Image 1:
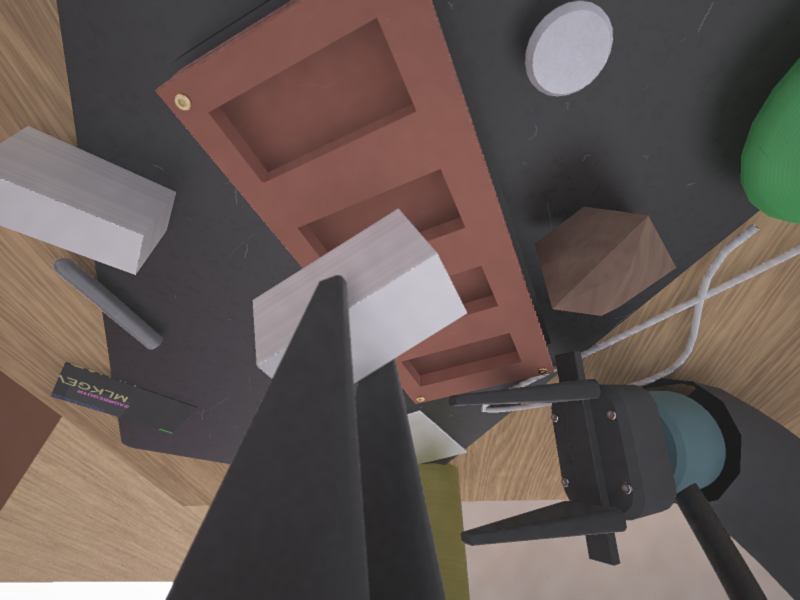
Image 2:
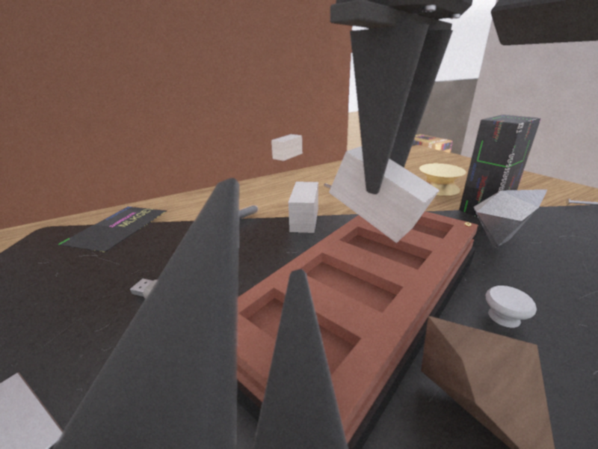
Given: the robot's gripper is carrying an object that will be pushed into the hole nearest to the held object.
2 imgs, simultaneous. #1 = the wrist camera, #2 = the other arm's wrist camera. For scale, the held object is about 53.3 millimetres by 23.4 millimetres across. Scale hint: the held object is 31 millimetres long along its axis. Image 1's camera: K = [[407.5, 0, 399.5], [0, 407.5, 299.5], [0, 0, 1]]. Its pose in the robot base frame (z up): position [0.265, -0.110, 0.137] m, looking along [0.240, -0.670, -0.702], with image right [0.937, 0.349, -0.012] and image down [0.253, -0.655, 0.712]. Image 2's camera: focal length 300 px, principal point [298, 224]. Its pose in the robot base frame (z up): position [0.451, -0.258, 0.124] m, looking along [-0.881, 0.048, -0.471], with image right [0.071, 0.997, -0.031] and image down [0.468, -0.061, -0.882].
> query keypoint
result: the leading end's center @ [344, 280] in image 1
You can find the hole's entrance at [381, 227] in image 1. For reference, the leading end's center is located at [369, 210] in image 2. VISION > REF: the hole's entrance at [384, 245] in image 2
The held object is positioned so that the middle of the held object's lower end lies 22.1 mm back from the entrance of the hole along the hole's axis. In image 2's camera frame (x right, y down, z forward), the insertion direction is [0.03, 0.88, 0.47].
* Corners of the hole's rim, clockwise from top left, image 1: [297, 227], [440, 168], [465, 227], [333, 274]
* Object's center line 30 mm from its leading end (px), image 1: [367, 335]
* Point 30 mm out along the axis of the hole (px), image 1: [376, 285]
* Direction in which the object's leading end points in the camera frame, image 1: [-0.32, -0.54, 0.78]
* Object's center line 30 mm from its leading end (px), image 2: [391, 171]
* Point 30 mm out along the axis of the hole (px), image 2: [389, 203]
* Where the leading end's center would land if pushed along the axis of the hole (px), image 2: [367, 239]
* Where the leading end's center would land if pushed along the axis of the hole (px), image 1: [350, 239]
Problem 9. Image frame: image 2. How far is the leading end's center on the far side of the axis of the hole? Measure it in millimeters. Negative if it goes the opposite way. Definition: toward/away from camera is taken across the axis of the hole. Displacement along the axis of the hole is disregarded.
5.2
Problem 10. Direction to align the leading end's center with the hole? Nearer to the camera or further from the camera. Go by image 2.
Nearer
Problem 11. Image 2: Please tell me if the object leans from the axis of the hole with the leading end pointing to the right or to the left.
Left
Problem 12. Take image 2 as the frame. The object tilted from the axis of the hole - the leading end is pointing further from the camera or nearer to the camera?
Further
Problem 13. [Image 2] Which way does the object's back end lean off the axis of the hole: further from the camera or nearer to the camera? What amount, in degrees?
Nearer, 8 degrees
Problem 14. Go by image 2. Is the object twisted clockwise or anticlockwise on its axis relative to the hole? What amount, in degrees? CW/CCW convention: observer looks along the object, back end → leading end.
0 degrees
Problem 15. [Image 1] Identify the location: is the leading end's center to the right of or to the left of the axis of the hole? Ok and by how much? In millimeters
Left, 10.3 mm
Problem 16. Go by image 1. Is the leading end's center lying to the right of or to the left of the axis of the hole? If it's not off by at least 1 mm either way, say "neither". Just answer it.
Left
